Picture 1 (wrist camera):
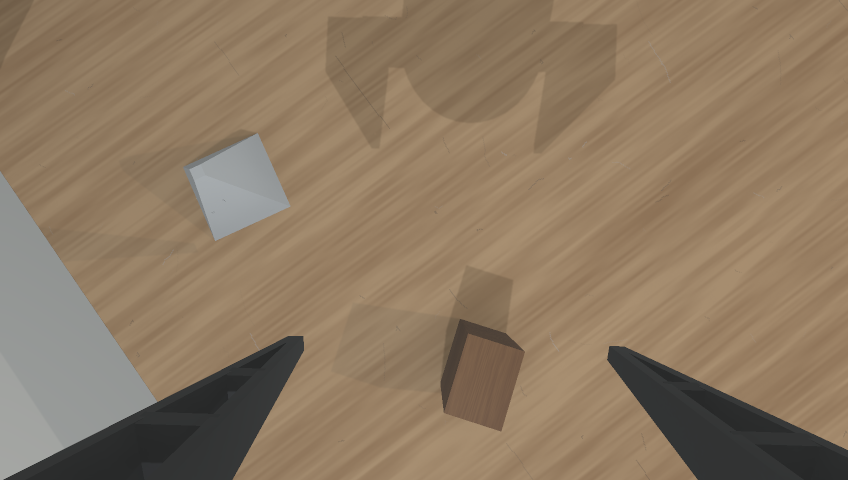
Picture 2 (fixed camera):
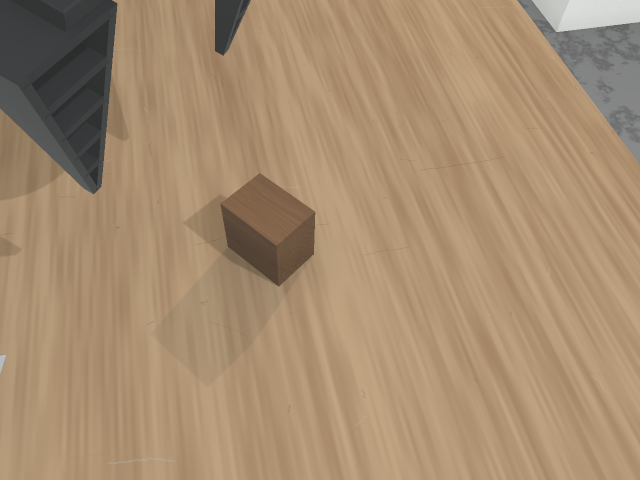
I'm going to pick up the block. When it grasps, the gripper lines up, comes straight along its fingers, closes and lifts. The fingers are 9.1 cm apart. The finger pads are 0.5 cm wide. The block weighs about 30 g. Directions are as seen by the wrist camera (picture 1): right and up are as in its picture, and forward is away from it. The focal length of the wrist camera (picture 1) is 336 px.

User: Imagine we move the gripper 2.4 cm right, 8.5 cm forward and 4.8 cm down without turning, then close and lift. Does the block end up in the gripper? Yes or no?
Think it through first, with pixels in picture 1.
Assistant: Open fingertips: [402, 382] and [567, 387]
Their height above the table: 2.2 cm
Way in: clear.
The fingers overlap it by 1.9 cm from their tips.
Width at the pads: 3.1 cm
Once gripped, the pads press on it about 5° from head-on.
Weight: about 30 g
Center of mass: [478, 368]
The pads can hold that.
Answer: Yes

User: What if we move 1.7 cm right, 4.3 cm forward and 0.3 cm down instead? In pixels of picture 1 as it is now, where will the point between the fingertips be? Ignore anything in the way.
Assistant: [485, 322]

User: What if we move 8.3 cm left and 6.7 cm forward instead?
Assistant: [276, 304]

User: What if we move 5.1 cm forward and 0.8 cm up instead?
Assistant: [444, 293]

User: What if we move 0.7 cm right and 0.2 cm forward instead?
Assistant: [478, 346]

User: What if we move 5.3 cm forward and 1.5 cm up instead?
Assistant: [444, 278]

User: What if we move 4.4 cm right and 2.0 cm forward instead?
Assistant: [574, 330]

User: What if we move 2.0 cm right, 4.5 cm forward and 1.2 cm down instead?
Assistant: [492, 342]
